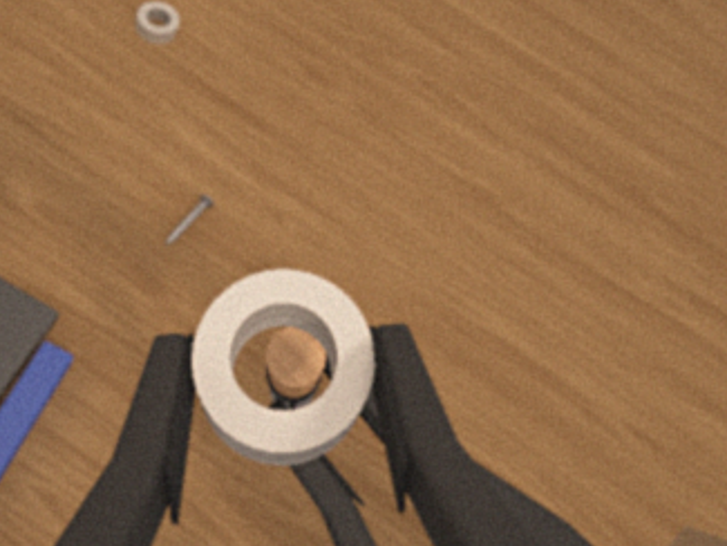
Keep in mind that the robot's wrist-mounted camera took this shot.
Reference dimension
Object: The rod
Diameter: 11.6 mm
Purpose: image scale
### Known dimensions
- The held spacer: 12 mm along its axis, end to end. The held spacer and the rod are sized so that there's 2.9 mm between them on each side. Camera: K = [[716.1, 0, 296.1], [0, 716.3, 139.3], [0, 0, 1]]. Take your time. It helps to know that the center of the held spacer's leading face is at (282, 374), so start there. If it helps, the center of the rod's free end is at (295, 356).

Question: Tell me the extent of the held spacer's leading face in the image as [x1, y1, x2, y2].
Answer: [198, 295, 365, 465]
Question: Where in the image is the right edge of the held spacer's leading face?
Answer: (365, 375)
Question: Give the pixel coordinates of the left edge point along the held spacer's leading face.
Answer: (198, 374)
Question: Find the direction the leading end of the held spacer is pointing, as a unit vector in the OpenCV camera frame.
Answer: [-0.04, 0.55, 0.84]
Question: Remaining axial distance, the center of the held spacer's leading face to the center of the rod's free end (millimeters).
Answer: Hard to tell from nearly end-on: roughly 3 to 19 mm. A side view would settle it.
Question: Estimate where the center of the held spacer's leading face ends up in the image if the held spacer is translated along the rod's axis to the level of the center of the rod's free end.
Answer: (282, 382)
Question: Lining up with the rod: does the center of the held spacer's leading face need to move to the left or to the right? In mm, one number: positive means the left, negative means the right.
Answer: -2.5
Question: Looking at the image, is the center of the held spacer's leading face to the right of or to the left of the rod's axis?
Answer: left
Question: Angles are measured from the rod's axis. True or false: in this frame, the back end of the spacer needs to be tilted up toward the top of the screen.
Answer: False
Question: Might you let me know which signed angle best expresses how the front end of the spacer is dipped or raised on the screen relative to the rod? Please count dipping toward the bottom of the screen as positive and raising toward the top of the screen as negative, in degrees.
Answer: +10°
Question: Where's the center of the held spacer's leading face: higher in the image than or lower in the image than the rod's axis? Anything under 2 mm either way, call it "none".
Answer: lower
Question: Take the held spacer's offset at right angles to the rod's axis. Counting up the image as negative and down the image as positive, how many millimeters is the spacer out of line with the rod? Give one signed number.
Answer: +4.8 mm
